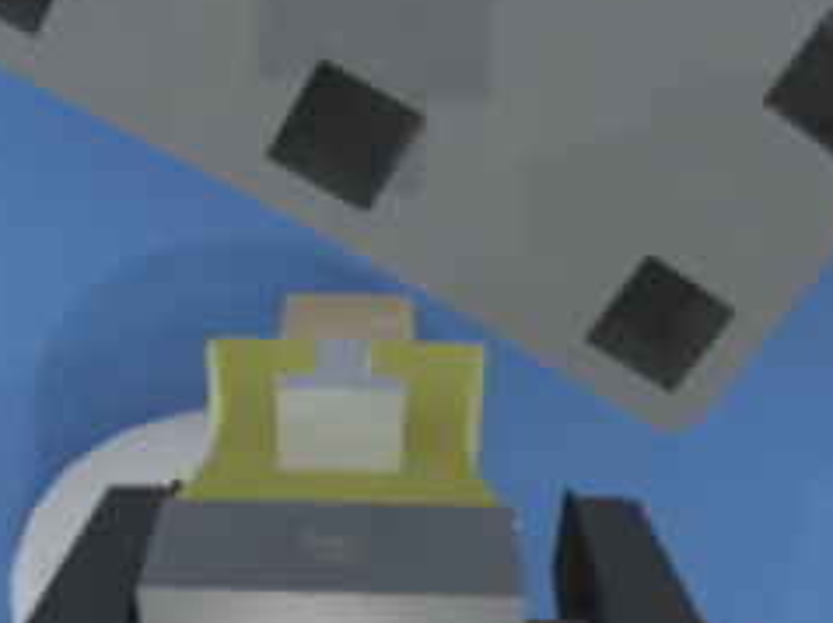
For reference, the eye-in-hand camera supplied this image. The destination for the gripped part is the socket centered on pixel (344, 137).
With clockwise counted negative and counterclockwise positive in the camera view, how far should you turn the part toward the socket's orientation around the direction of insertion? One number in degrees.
-28°
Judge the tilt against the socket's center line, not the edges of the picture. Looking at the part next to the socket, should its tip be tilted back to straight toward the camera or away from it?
Its tip should be tilted back toward the camera.
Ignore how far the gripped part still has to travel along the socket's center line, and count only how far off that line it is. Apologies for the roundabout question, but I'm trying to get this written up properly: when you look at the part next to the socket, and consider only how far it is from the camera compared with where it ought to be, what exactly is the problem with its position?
It's too far from the camera
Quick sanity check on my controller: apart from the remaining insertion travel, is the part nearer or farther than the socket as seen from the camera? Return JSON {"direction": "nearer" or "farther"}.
{"direction": "farther"}
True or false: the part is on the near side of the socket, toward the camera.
False
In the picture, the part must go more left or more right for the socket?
More left
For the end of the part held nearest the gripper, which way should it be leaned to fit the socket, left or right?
left
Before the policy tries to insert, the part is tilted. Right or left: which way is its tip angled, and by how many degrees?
Left, 4 degrees
